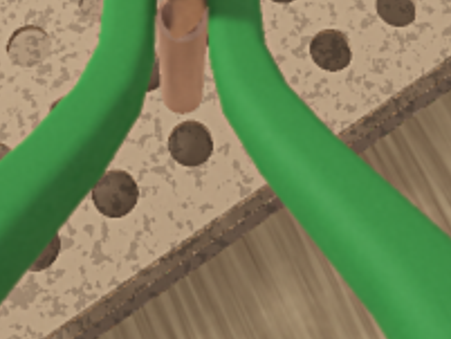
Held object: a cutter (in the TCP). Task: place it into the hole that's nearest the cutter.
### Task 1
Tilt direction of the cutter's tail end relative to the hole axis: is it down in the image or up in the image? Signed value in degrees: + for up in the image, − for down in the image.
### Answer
0

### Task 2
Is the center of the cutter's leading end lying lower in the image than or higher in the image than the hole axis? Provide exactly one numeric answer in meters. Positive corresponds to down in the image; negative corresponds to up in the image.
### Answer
-0.004

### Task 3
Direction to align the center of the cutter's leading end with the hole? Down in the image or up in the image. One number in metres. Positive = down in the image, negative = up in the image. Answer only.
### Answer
0.004
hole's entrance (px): (190, 143)
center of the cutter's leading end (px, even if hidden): (182, 93)
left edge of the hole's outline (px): (167, 143)
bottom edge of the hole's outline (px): (190, 166)
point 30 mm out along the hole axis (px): (192, 97)
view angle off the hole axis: 13°

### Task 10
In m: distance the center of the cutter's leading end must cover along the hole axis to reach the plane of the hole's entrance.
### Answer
Can't tell exactly from nearly end-on: probably 0.005 to 0.025 m. A side view would settle it.
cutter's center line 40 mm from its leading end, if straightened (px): (182, 8)
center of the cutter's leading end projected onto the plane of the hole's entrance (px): (182, 121)
